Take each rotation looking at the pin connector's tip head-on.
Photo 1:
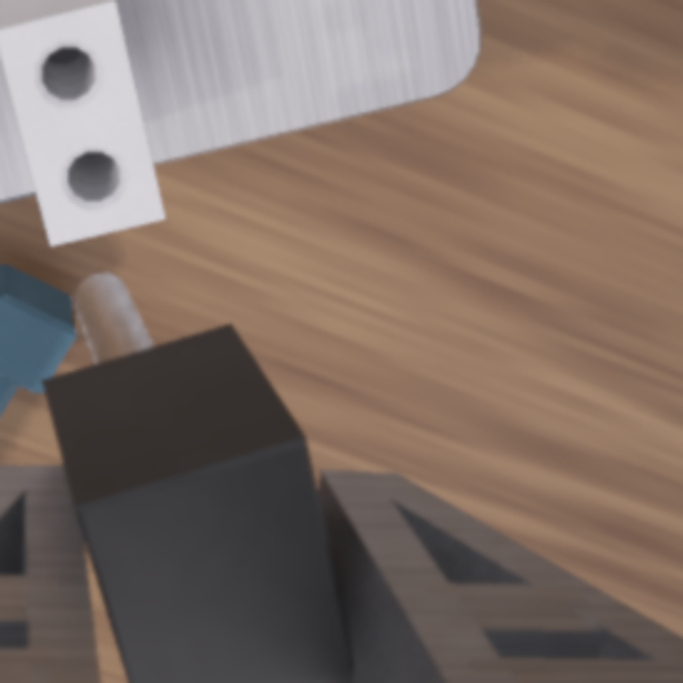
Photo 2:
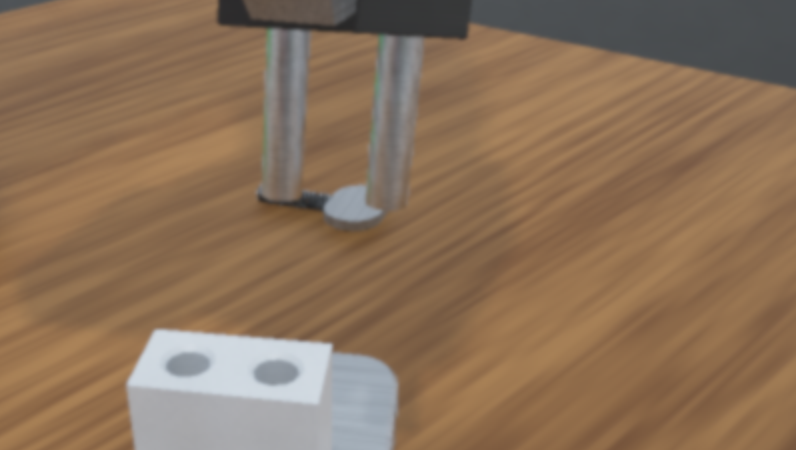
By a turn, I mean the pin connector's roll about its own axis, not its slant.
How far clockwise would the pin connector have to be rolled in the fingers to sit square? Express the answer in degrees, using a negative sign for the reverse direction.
-16
